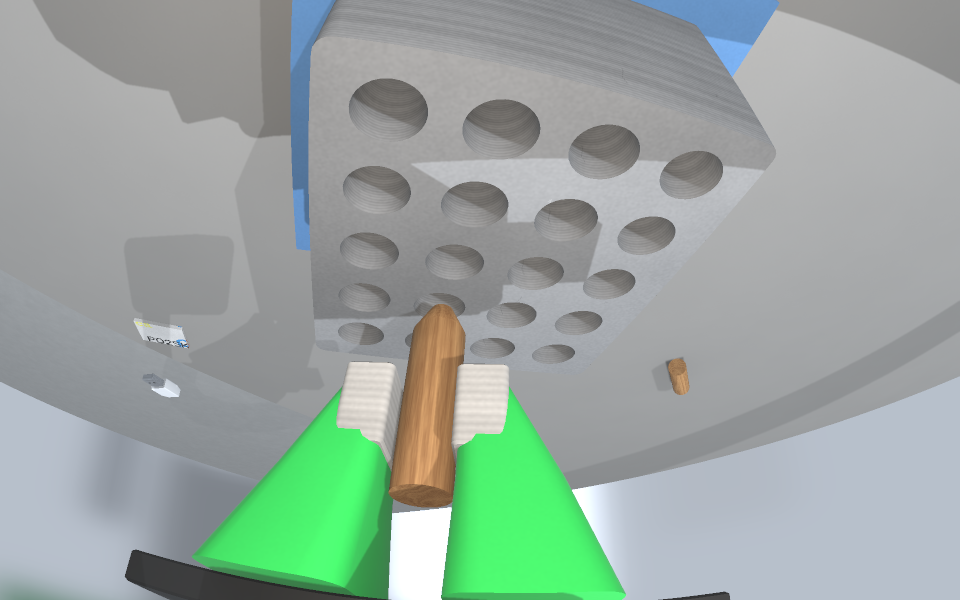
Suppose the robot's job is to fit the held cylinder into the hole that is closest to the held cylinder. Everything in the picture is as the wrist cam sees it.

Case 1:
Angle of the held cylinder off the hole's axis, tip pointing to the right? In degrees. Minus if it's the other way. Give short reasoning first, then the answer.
Tip at (442, 311)
30 mm back along its center line: (428, 430)
If it were straight, that would be at (439, 441)
The difference has a component of 11.0 px to the left
At about 5.22 px/mm, that's 11.0 / 5.22 = 2.1 mm
Its rear end leans asin(2.1 / 30) = 4° that way, so its tip points to the right
So: +4
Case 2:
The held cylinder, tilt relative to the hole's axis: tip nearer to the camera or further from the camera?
further
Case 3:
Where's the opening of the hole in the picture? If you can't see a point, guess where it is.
(439, 307)
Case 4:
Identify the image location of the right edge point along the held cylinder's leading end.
(453, 312)
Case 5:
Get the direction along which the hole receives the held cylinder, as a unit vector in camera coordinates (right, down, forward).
[-0.02, -0.84, 0.54]
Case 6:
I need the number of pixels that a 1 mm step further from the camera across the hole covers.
2.3
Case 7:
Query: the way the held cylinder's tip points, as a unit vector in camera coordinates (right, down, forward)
[0.04, -0.73, 0.68]
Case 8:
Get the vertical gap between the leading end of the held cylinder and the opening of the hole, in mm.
1.5
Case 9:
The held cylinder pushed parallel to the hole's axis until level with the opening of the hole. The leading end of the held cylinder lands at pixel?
(442, 305)
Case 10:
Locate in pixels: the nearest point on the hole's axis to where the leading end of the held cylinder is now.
(439, 312)
